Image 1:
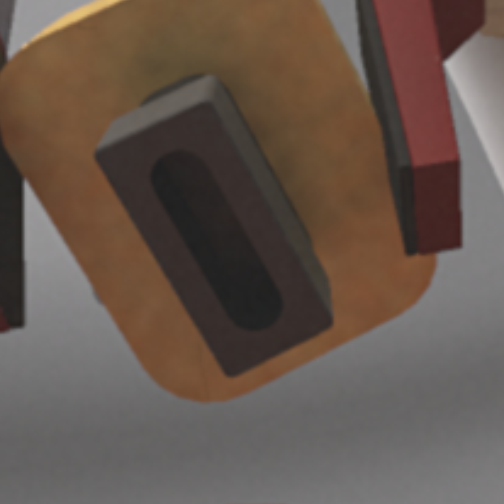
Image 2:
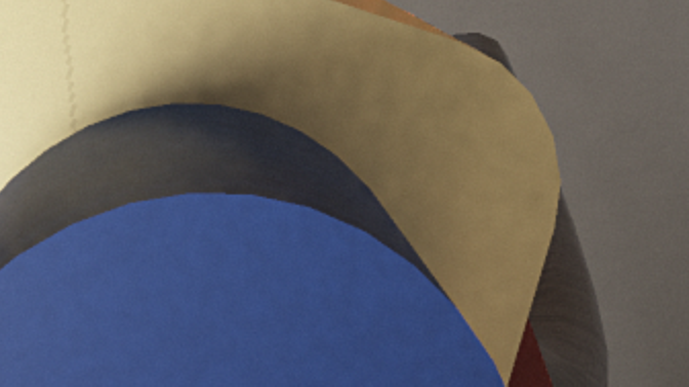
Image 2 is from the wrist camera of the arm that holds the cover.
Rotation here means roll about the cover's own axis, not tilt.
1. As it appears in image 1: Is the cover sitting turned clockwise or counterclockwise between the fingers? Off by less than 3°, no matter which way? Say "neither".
counterclockwise
